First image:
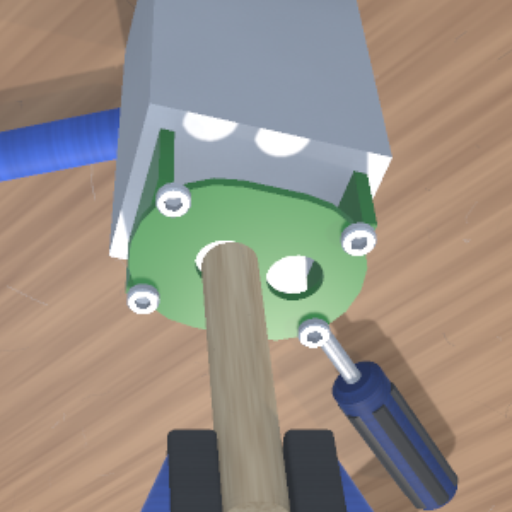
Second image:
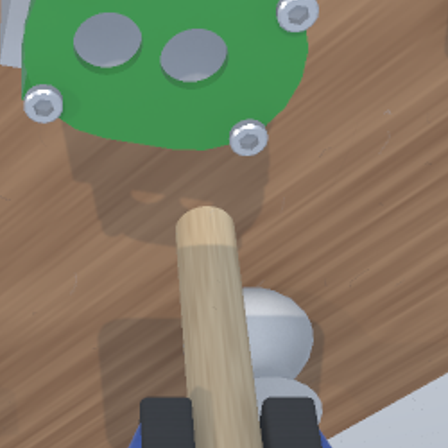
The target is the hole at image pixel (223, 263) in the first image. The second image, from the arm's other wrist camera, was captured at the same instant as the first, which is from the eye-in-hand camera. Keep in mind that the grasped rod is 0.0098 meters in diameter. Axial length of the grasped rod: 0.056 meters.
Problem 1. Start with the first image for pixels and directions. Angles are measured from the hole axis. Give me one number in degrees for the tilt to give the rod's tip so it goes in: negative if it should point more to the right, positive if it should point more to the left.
-2°
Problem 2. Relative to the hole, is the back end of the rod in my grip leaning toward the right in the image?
Yes
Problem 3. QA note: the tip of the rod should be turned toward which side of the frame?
Right
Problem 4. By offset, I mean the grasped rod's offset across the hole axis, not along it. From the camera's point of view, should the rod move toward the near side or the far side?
Toward the far side.
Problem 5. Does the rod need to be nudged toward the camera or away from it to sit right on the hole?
Away from it
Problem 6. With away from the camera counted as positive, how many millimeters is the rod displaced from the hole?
-17.7 mm
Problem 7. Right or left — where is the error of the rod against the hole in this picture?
Right
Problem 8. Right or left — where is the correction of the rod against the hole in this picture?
Left
